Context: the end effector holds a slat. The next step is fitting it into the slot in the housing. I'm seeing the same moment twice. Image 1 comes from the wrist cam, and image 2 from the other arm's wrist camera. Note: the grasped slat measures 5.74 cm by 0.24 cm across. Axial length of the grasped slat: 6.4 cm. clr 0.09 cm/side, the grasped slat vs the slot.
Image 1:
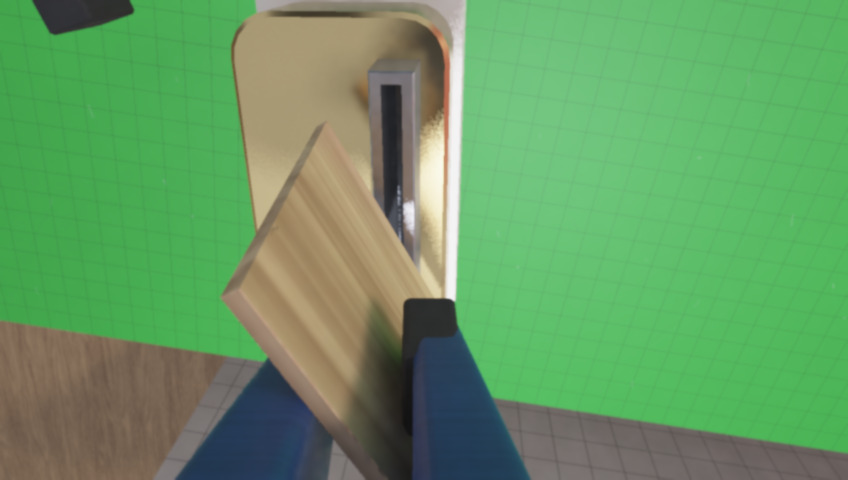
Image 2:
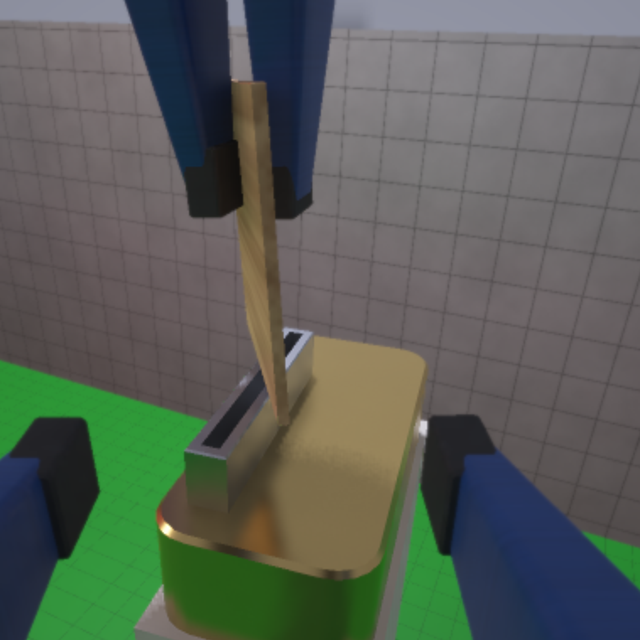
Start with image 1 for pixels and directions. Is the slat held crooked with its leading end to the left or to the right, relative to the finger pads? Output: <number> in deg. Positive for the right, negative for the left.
0
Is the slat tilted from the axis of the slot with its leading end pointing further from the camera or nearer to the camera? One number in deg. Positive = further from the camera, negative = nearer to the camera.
1
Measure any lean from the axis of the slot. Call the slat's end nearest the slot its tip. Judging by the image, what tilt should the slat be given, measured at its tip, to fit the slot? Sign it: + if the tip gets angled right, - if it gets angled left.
5°
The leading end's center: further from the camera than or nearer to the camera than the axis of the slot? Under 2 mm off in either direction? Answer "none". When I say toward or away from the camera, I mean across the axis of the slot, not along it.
Further
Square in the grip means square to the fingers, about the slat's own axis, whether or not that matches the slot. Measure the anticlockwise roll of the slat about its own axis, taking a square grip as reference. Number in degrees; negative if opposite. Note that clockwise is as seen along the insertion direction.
28
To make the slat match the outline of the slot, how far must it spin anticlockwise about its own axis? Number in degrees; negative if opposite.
-28
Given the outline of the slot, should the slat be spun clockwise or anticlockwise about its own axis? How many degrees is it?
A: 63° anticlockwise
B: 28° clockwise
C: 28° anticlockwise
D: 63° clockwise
B
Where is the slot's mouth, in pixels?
(394, 222)
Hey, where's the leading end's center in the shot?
(392, 238)
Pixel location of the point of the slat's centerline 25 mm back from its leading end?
(388, 300)
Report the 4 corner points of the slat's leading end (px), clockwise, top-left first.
(317, 126), (327, 120), (456, 333), (447, 337)
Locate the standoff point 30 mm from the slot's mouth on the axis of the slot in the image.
(373, 294)
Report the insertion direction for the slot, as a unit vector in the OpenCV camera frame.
[0.07, -0.44, 0.89]
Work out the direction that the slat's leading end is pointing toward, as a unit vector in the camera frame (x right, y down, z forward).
[-0.01, -0.44, 0.90]
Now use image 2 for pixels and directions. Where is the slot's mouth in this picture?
(260, 379)
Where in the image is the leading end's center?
(264, 365)
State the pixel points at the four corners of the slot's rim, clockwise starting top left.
(289, 331), (303, 333), (219, 448), (200, 445)
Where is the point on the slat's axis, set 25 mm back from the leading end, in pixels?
(256, 268)
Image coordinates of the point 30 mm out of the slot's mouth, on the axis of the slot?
(261, 262)
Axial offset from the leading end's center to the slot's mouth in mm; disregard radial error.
2.6 mm
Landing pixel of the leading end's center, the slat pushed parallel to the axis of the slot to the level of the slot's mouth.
(264, 374)
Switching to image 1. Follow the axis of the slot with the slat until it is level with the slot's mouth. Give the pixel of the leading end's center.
(394, 233)
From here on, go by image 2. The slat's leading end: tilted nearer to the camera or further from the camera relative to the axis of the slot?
Nearer
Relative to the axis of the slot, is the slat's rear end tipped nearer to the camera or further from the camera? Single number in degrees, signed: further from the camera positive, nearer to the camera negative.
2
